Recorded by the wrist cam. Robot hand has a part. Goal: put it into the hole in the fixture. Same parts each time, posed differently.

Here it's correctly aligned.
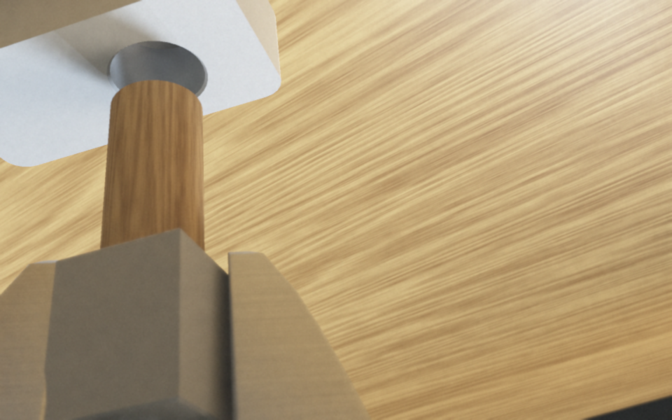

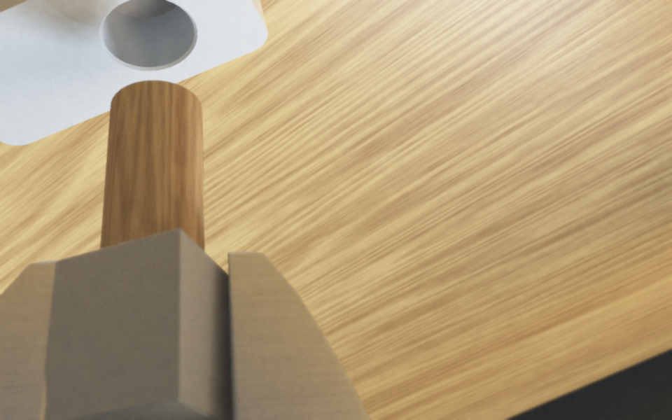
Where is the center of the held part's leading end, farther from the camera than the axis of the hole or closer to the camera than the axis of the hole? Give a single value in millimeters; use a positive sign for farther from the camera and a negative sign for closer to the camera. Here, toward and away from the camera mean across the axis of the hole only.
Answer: 2.2

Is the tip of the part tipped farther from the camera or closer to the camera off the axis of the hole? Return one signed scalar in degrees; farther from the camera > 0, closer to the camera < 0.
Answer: -3
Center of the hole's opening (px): (149, 35)
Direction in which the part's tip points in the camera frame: [-0.11, -0.84, 0.53]

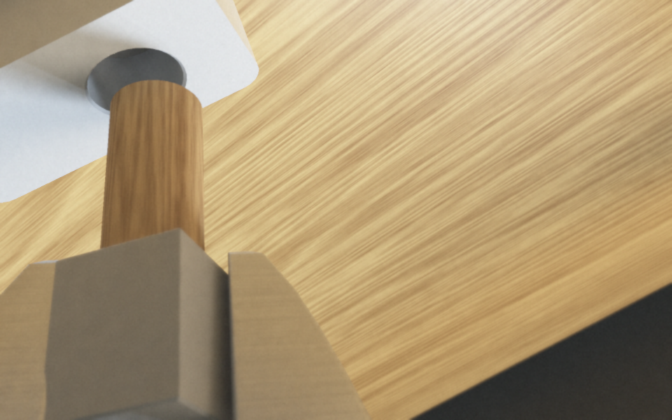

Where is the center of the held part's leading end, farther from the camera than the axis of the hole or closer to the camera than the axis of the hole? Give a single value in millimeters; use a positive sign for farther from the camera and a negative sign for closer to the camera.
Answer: 1.3

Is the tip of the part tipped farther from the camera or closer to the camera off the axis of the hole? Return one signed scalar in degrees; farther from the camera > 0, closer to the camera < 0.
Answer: 1
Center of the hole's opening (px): (137, 84)
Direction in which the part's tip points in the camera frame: [-0.11, -0.84, 0.53]

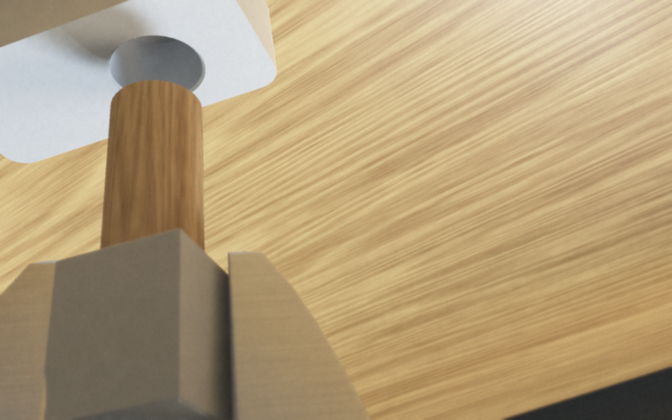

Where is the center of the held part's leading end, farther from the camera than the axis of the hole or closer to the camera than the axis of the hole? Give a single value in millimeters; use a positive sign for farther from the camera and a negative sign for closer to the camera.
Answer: -2.1

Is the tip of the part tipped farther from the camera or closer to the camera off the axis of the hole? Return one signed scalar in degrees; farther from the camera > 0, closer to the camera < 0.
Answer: 0
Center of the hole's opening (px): (156, 70)
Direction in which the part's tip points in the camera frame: [-0.11, -0.84, 0.53]

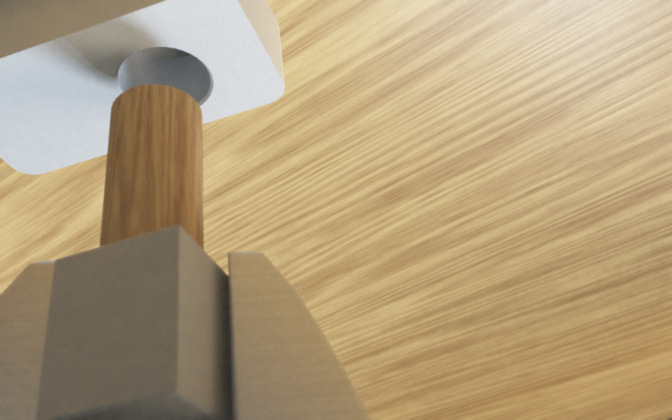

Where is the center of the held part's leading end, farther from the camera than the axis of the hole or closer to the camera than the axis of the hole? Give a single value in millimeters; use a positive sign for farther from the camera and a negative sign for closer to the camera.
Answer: -1.3

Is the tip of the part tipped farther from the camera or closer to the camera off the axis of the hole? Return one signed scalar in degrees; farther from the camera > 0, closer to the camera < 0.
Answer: 0
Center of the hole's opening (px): (164, 82)
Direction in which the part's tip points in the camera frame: [-0.11, -0.82, 0.56]

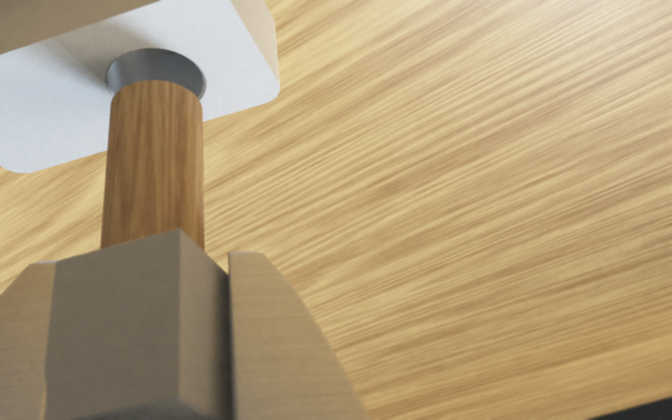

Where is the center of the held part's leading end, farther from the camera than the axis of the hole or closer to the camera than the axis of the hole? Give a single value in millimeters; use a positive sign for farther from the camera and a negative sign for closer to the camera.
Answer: 0.0

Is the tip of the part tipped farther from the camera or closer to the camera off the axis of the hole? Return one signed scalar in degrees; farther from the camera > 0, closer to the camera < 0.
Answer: 0
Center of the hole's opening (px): (156, 83)
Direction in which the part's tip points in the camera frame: [-0.11, -0.84, 0.53]
